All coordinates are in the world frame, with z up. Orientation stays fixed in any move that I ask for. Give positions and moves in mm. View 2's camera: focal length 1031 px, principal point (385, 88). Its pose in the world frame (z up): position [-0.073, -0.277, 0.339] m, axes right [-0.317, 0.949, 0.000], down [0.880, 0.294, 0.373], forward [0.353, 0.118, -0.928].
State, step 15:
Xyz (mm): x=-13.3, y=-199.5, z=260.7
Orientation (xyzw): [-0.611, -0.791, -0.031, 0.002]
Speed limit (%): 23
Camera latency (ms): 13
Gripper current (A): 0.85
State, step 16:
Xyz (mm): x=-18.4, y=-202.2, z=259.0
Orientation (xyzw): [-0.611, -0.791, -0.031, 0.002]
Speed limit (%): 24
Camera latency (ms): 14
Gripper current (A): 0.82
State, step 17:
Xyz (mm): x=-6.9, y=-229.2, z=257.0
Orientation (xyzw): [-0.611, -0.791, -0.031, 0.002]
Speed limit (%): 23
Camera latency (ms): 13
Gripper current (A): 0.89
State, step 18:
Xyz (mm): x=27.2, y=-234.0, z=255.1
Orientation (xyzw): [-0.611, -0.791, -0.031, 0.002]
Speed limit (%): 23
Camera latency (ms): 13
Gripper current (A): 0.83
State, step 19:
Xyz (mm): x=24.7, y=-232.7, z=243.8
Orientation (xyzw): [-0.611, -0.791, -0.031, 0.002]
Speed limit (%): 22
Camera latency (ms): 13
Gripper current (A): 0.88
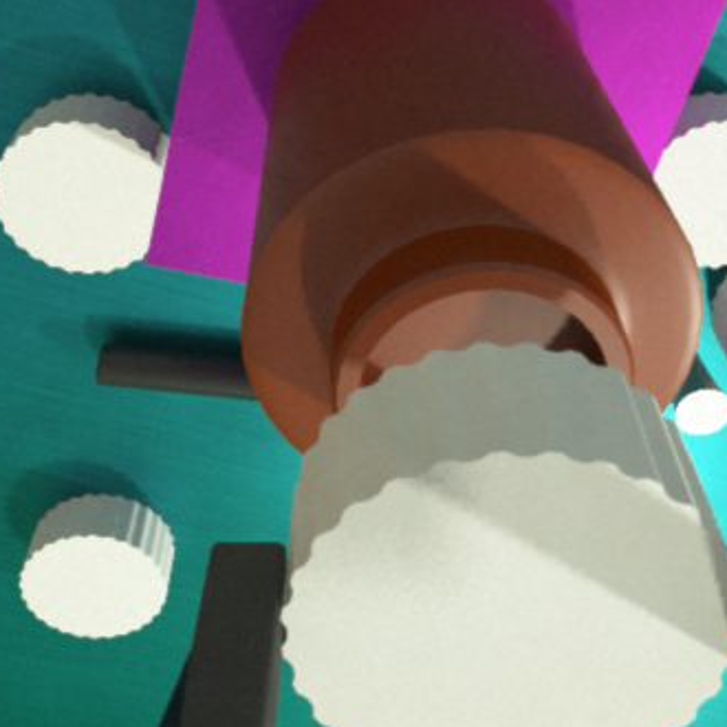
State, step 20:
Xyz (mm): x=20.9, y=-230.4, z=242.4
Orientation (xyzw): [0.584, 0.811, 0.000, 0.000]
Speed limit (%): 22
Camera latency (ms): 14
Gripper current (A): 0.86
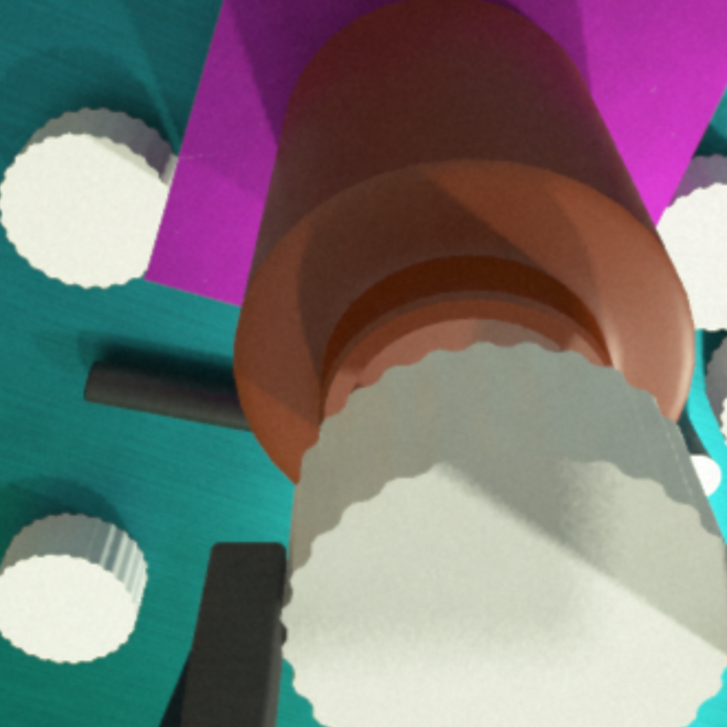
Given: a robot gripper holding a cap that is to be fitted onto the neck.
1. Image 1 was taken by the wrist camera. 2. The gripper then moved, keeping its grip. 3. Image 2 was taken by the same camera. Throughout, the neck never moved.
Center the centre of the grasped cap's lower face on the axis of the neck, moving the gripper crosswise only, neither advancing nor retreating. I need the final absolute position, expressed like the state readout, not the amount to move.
x=25.9, y=-230.1, z=242.4
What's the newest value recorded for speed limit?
22%
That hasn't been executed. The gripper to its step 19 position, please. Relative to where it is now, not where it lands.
x=3.8, y=-2.3, z=1.4
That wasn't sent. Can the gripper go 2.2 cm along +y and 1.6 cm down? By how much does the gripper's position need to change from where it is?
x=0.0, y=22.0, z=-16.0
